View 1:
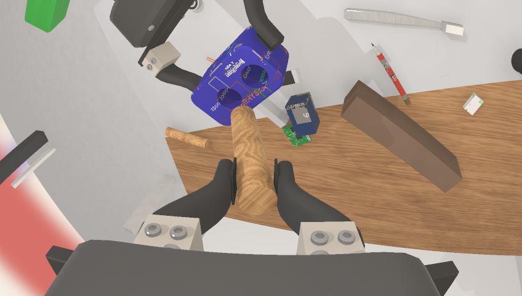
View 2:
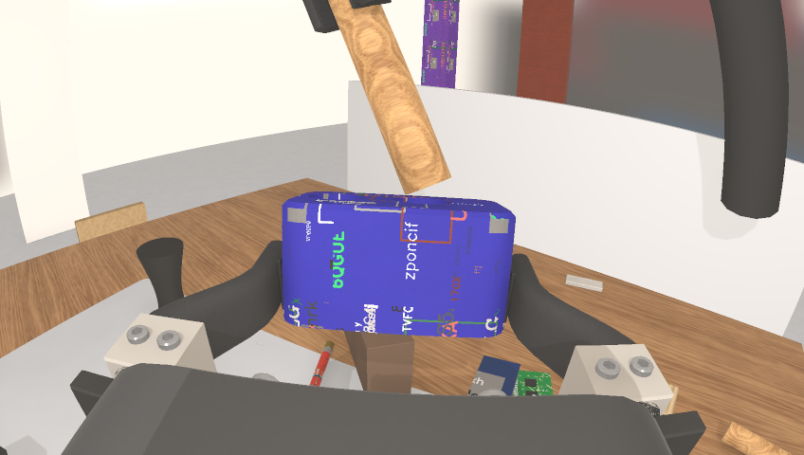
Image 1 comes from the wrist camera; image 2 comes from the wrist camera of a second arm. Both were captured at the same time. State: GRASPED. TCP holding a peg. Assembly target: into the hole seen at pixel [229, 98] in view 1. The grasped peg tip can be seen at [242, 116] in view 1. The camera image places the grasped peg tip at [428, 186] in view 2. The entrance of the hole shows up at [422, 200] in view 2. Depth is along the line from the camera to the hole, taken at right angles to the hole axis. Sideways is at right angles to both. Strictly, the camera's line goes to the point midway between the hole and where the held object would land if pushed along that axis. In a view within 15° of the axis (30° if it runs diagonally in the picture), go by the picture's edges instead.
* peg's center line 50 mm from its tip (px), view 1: [249, 156]
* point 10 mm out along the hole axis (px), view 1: [225, 107]
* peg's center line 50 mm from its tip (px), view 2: [374, 51]
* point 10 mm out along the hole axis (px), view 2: [424, 167]
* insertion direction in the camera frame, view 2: [-0.05, 0.98, 0.18]
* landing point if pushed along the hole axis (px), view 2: [427, 196]
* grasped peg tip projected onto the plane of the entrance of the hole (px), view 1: [243, 113]

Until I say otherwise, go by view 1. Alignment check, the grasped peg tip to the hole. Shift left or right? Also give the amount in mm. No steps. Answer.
left, 12.9 mm

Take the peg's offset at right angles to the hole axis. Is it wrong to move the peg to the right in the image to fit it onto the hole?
Yes

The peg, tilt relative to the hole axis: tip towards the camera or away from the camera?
away

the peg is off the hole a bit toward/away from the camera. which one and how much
away, 7.4 mm
